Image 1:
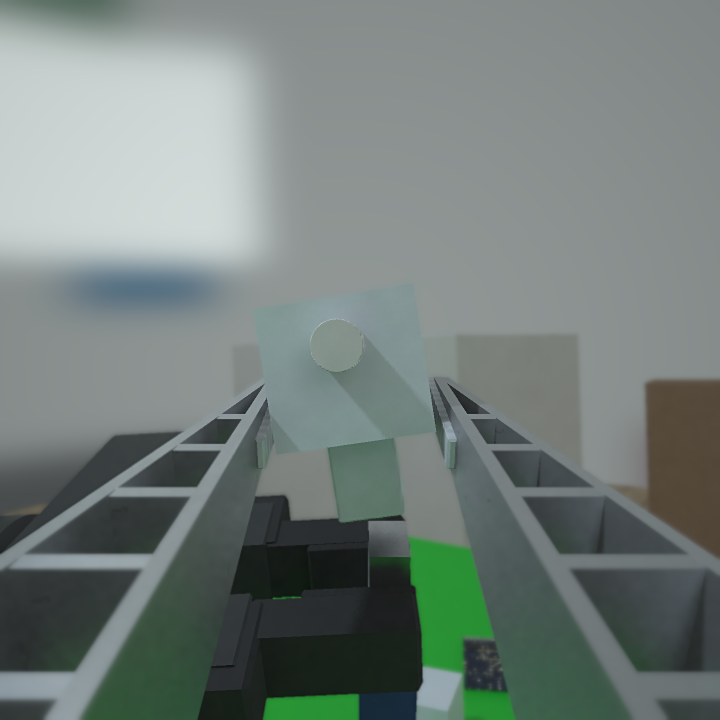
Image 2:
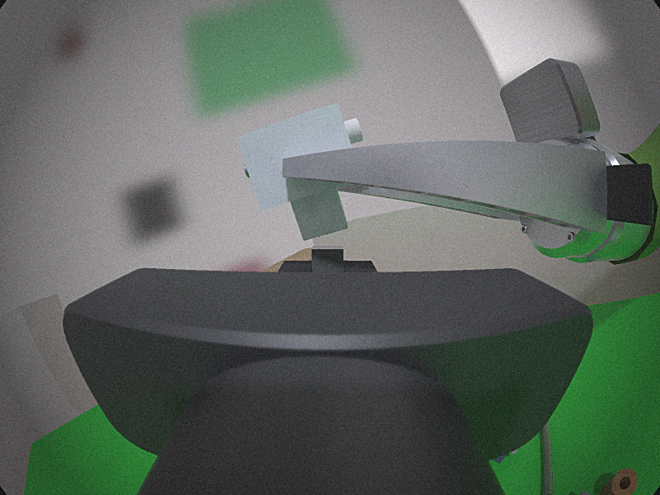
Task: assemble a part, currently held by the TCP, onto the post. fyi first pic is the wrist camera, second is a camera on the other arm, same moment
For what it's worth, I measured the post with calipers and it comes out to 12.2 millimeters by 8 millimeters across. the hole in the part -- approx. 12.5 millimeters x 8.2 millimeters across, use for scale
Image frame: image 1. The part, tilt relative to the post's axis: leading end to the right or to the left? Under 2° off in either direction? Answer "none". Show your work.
Leading end at (373, 506)
30 mm back along its center line: (350, 358)
If it were straight, that would be at (375, 364)
The difference has a component of 26.4 px to the left
At about 5.19 px/mm, that's 26.4 / 5.19 = 5.1 mm
Its tail end leans asin(5.1 / 30) = 10° that way, so its leading end points to the right
So: Right
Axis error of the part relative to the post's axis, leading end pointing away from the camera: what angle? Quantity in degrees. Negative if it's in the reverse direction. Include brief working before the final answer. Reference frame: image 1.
If it were straight, the part would be seen about 58° from end-on
It's seen about 75° from end-on
Its tail end leans 75 - 58 = 17° further from the camera, so its leading end points nearer to the camera
So: -17
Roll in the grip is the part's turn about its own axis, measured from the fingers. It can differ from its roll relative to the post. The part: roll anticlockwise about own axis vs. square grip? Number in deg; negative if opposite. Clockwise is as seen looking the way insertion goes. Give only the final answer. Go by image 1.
-4
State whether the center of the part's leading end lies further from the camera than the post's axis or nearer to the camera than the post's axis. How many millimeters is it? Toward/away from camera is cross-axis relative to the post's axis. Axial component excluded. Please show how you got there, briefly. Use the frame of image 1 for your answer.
Image 1: leading end at (373, 506), post at (388, 538)
Image 2: leading end at (326, 230), post at (327, 247)
Let g be the gap along the axis, d the offset away from image 1's camera, and s the offset to the right in image 1
s ≈ -3.1 mm
In image 1 it looks 6.0 mm out along the axis: 0.82 g + 0.57 d + 0.01 s = 6.0
In image 2 it looks -0.6 mm across the axis (right is positive): -1.0 d + 0.06 s = -0.6
Solving: g = 7.1 mm, d = 0.4 mm
So: Further, 0.4 mm
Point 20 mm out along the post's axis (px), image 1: (390, 449)
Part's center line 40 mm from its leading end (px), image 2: (294, 128)
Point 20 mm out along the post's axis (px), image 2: (327, 196)
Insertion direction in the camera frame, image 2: [0.00, 0.99, 0.16]
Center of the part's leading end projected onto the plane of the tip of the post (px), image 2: (326, 248)
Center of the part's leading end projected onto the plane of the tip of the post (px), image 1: (373, 536)
